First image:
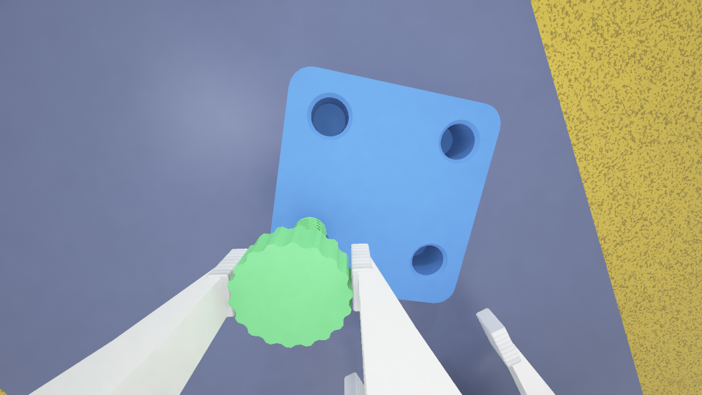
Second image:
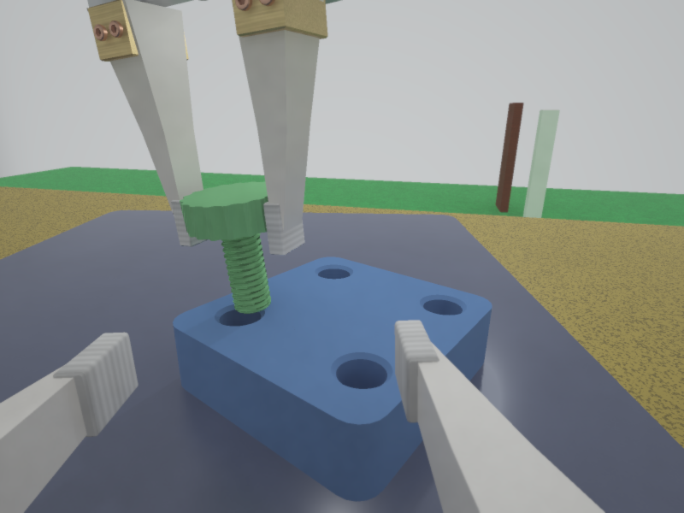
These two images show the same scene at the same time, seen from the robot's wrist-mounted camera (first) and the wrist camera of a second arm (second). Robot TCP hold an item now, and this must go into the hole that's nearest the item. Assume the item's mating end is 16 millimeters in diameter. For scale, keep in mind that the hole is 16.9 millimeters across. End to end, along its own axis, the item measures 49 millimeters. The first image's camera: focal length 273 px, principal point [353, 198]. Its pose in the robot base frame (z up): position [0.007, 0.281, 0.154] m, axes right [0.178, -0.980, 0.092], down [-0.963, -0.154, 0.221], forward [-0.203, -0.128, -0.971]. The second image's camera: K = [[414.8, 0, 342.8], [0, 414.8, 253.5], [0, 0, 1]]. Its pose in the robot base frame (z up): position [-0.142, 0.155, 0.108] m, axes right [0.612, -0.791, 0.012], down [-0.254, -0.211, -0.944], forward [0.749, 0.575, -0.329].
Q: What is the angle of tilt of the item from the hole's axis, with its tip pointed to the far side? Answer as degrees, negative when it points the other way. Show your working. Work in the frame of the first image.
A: If it were straight, the item would be seen about 20° from end-on
It's seen about 26° from end-on
Its tail end leans 26 - 20 = 6° to the far side, so its tip points to the near side
So: -6
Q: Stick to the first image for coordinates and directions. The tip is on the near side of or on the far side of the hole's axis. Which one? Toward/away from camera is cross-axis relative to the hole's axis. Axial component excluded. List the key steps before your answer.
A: The first image: tip at [310, 231], hole at [309, 246]
The second image: tip at [253, 304], hole at [240, 314]
Let g be the gap along the axis, d the offset away from the first image's camera, and s the offset to the right in the first image
s ≈ -1.0 mm
In the first image it looks -6.9 mm out along the axis: 0.39 g + 0.92 d + 0.01 s = -6.9
In the second image it looks 3.3 mm out along the axis: 0.89 g - 0.27 d - 0.36 s = 3.3
Solving: g = 0.9 mm, d = -7.9 mm
So: near side
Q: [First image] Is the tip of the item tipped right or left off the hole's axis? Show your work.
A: Tip at [310, 231]
30 mm back along its center line: [300, 265]
If it were straight, that would be at [305, 258]
The difference has a component of 3.7 px left
At about 2.72 px/mm, that's 3.7 / 2.72 = 1.4 mm
Its tail end leans asin(1.4 / 30) = 3° that way, so its tip points right
So: right
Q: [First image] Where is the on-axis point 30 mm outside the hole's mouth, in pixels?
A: [304, 277]
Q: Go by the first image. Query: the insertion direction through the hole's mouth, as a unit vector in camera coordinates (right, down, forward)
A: [-0.09, -0.22, 0.97]
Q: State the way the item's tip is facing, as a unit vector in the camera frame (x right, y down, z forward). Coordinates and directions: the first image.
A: [-0.03, -0.31, 0.95]
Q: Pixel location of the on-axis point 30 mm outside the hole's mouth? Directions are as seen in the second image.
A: [234, 244]
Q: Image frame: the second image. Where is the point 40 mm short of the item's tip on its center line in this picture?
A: [236, 215]
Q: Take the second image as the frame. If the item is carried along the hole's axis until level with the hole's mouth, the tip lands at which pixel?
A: [253, 306]
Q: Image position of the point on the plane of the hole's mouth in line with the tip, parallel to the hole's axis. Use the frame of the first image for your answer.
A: [310, 230]
